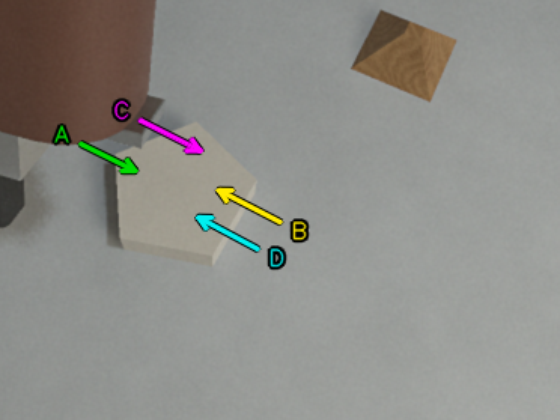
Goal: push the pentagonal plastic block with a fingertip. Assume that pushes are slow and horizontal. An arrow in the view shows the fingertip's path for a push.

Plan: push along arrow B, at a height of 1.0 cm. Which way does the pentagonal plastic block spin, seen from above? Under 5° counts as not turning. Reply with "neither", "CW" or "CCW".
CCW
